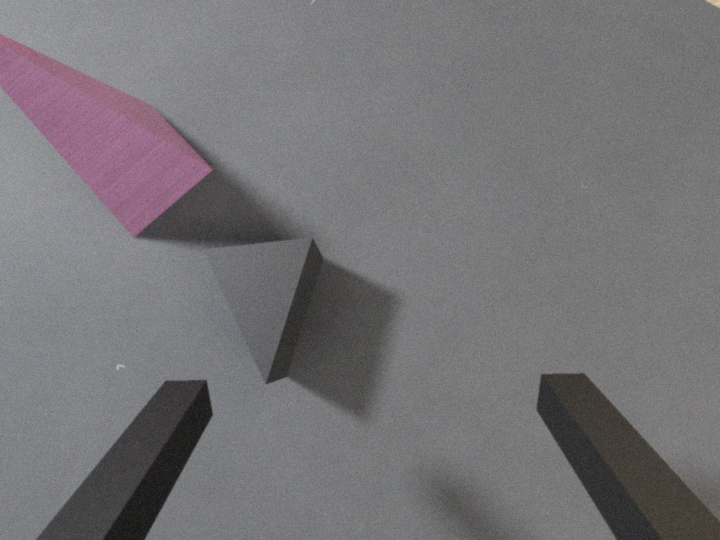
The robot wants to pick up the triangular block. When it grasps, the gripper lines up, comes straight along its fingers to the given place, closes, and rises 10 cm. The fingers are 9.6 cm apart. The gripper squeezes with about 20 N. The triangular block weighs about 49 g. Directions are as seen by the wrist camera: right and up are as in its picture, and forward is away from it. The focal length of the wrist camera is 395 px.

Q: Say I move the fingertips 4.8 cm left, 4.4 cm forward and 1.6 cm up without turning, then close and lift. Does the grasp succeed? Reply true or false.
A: false

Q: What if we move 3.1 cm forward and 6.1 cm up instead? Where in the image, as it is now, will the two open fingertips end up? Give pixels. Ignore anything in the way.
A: (241, 206) and (500, 199)

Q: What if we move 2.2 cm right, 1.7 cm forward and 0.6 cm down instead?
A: (294, 400) and (581, 395)
